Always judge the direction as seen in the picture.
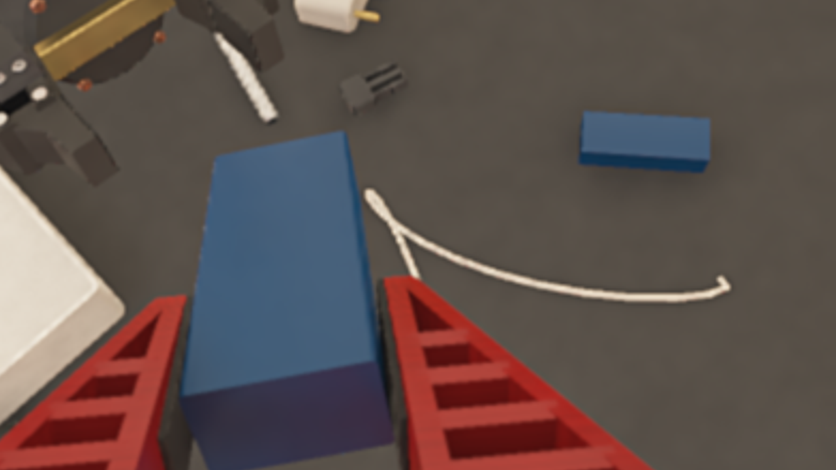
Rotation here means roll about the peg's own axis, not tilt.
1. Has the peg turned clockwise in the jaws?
No
